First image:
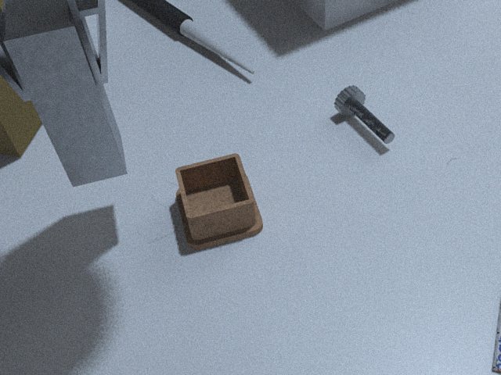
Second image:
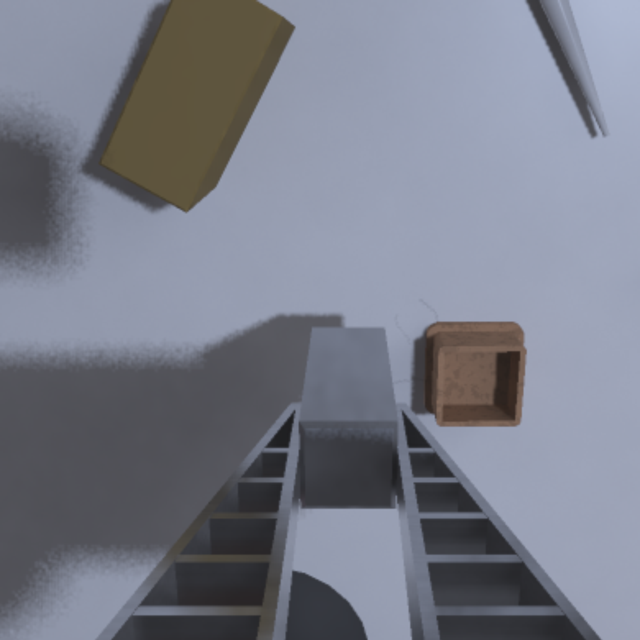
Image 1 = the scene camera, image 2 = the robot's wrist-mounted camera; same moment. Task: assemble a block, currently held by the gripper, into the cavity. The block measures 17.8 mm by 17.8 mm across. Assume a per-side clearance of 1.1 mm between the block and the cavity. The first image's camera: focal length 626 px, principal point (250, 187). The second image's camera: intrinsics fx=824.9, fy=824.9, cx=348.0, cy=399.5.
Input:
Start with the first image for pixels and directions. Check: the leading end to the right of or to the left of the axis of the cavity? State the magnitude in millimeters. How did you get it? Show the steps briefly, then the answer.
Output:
Leading end at (98, 162), cavity at (213, 184)
Gap along the axis ≈ 11.6 mm
Pushed straight in, it lands at (107, 184)
Its miss has a component of 101.8 px to the left
Scale that way ≈ 2.95 px/mm
Offset = 101.8 / 2.95 = 34.5 mm
Answer: left, 34.5 mm
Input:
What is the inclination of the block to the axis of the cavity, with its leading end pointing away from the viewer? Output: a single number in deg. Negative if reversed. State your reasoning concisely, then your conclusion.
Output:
Leading end at (98, 162)
50 mm back along its center line: (49, 41)
If it were straight, that would be at (49, 41)
The difference has a component of 0.0 px toward the viewer
At about 2.21 px/mm, that's 0.0 / 2.21 = 0.0 mm
Its tail end leans asin(0.0 / 50) = 0° that way
Answer: 0
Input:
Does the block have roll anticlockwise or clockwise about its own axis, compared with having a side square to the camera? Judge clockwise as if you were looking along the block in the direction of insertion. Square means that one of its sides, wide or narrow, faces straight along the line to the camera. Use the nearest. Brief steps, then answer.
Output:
Across its leading end, its midline runs from (74, 168) to (122, 157)
Square to the camera, that would run from (75, 171) to (121, 154)
So it's rolled about 10° clockwise
Answer: clockwise
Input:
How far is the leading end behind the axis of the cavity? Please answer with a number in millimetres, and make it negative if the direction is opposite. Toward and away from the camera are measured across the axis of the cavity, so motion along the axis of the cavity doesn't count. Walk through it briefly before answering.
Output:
The first image: leading end at (98, 162), cavity at (213, 184)
The second image: leading end at (348, 360), cavity at (480, 387)
Let g be the gap along the axis, d the offset away from the first image's camera, and s the offset to the right in the first image
s ≈ -34.6 mm
In the first image it looks 14.4 mm out along the axis: 0.64 g + 0.76 d + 0.1 s = 14.4
In the second image it looks -18.6 mm out along the axis: 0.39 g - 0.86 d + 0.33 s = -18.6
Solving: g = 11.7 mm, d = 13.7 mm
Answer: 13.7
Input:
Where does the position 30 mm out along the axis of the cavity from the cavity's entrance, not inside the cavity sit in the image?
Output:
(201, 122)
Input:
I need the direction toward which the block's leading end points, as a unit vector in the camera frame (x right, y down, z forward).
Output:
[0.08, 0.62, 0.78]
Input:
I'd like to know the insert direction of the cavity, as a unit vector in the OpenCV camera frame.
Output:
[0.08, 0.62, 0.78]
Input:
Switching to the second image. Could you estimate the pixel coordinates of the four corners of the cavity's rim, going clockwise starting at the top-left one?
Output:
(444, 351), (520, 351), (515, 421), (442, 421)
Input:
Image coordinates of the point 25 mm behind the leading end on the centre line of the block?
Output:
(348, 397)
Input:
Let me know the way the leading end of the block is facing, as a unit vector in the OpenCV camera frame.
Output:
[0.00, -0.37, 0.93]
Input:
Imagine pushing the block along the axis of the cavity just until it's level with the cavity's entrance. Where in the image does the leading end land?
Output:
(348, 346)
